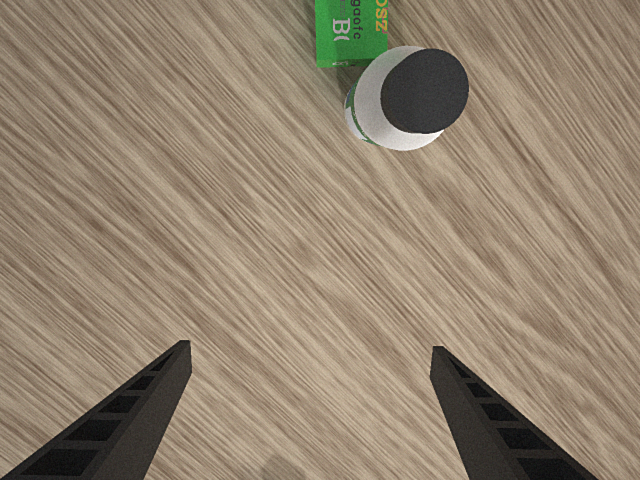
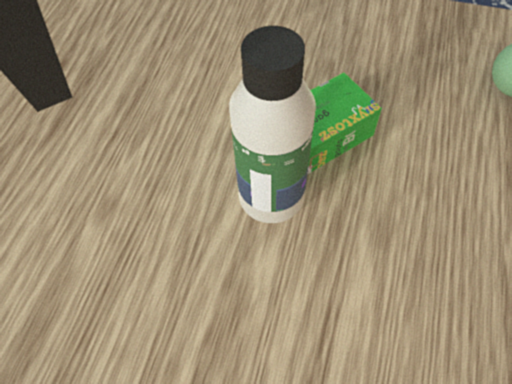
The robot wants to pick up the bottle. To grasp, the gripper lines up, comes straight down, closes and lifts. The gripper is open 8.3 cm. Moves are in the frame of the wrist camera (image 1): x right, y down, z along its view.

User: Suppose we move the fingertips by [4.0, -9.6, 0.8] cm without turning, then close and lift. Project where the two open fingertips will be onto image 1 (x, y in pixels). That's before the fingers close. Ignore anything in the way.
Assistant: [307, 86] and [534, 93]

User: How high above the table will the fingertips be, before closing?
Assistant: 11.7 cm

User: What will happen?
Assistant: It's held firmly, and lifts cleanly.
